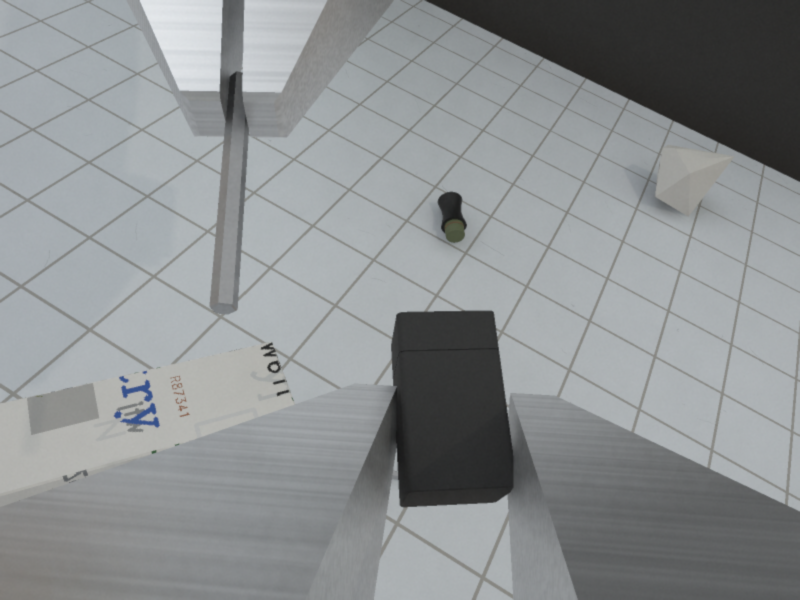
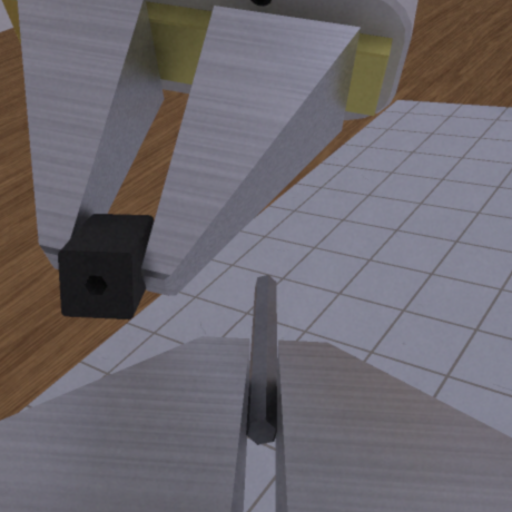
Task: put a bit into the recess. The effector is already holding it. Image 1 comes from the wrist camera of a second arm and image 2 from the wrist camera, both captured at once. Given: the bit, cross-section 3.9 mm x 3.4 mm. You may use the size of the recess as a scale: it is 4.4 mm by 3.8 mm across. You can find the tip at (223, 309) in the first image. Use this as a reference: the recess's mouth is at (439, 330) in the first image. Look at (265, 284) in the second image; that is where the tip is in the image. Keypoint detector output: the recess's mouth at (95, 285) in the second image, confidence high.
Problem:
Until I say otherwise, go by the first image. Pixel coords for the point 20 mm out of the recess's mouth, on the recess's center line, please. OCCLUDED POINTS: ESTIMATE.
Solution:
(429, 216)
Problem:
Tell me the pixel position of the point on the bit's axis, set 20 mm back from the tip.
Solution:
(232, 193)
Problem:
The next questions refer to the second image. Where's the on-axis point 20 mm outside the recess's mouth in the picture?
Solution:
(64, 334)
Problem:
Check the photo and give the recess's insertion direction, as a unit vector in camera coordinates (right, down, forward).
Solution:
[0.11, -0.28, 0.95]
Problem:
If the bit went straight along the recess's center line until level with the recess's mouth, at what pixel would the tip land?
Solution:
(265, 278)
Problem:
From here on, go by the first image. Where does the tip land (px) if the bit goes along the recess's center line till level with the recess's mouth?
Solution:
(222, 327)
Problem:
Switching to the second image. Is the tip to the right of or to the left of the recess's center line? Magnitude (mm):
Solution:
28.7 mm right
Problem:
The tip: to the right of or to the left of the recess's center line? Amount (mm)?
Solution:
28.7 mm right
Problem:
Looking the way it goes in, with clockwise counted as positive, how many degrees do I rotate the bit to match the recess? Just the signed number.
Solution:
+18
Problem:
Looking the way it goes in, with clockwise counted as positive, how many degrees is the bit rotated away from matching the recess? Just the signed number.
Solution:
-18
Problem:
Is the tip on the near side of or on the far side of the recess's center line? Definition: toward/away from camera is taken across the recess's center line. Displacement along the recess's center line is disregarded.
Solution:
Near side
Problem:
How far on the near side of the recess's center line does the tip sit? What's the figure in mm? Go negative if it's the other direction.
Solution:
12.2
